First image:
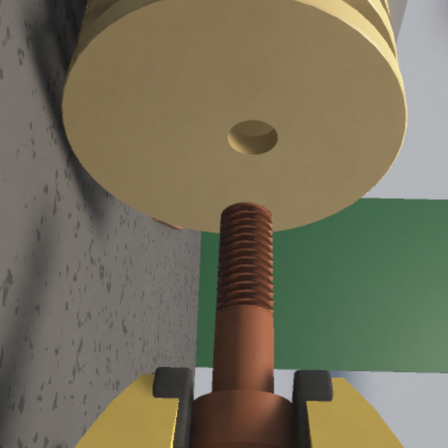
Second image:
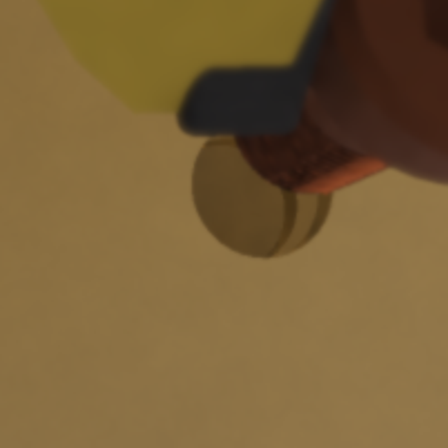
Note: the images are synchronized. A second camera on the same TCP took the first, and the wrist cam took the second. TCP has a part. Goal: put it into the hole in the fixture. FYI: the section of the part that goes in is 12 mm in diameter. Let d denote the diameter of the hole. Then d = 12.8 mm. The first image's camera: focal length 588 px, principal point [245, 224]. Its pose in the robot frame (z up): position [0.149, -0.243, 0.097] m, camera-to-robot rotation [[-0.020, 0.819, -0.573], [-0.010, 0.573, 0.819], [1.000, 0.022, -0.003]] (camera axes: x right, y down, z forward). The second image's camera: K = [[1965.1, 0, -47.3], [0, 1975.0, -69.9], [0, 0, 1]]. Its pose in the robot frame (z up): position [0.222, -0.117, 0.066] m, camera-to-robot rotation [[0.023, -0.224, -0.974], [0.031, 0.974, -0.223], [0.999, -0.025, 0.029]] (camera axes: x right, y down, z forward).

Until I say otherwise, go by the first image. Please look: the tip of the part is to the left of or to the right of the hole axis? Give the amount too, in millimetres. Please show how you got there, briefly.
Tip at [246, 216], hole at [252, 138]
Gap along the axis ≈ 26.5 mm
Pushed straight in, it lands at [248, 130]
Its miss has a component of 4.8 px to the left
Scale that way ≈ 3.96 px/mm
Offset = 4.8 / 3.96 = 1.2 mm
Final answer: 1.2 mm left

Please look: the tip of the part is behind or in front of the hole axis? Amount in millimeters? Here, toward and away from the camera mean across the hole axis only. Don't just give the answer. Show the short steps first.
Tip at [246, 216], hole at [252, 138]
Gap along the axis ≈ 26.5 mm
Pushed straight in, it lands at [248, 130]
Its miss has a component of 7.1 px toward the viewer
Scale that way ≈ 2.76 px/mm
Offset = 7.1 / 2.76 = 2.6 mm
Final answer: 2.6 mm in front
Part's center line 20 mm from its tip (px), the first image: [244, 295]
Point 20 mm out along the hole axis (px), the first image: [251, 200]
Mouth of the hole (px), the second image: [262, 186]
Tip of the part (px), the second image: [304, 118]
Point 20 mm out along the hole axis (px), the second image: [306, 161]
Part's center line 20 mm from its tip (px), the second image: [364, 79]
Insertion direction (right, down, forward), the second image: [-0.02, 0.22, 0.97]
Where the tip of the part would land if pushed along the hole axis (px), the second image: [246, 157]
